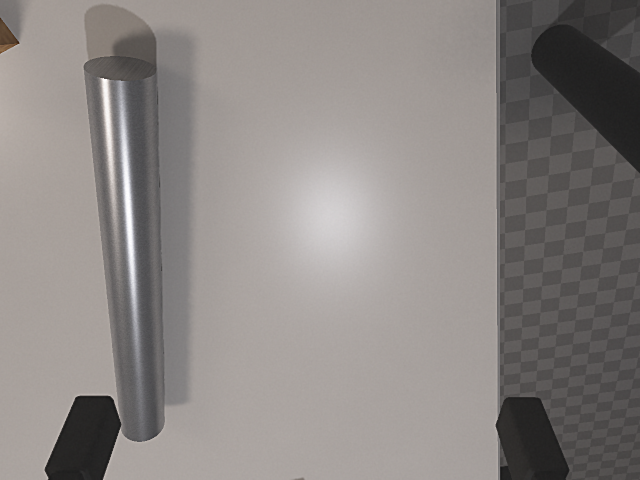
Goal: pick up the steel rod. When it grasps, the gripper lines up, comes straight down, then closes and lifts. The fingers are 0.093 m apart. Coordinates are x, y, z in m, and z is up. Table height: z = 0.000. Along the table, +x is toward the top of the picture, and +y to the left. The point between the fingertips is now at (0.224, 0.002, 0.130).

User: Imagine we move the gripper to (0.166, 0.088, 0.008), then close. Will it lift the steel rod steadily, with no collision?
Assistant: Yes

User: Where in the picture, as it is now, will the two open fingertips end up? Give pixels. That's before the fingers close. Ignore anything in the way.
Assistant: (40, 276) and (232, 278)

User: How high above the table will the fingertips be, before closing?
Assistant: 0.008 m
